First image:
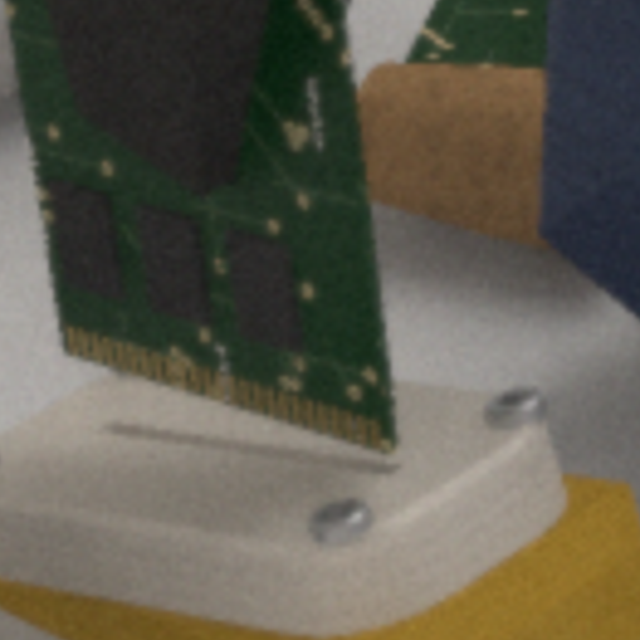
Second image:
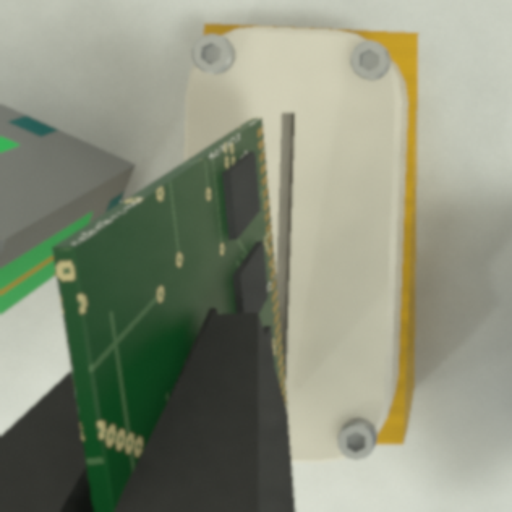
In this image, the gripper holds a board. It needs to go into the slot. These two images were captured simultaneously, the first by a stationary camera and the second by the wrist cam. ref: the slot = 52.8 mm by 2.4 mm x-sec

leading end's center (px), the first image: (227, 402)
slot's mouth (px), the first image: (245, 447)
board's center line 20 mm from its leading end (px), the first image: (203, 237)
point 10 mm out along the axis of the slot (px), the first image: (216, 368)
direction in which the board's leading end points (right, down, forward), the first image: [0.05, 0.82, 0.56]
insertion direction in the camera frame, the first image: [0.24, 0.82, 0.51]
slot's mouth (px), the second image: (283, 259)
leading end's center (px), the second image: (271, 268)
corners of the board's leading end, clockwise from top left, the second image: (252, 121), (262, 121), (287, 402), (278, 403)
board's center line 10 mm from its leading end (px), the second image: (256, 294)
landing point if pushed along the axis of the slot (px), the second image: (281, 261)
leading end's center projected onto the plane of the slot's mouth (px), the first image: (244, 449)

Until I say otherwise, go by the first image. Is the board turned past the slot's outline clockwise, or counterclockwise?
counterclockwise

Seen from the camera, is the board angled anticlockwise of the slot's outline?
Yes

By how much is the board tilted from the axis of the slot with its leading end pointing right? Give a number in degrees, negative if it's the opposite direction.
-10

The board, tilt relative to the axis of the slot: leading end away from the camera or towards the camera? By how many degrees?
away, 5°

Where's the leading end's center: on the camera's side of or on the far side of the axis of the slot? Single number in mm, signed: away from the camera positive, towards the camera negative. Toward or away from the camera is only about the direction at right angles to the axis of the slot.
0

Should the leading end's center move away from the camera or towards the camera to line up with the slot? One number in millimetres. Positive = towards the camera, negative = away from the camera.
0

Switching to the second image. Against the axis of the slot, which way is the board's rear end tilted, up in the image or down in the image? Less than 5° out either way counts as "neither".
down

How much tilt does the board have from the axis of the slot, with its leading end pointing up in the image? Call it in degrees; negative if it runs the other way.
+10
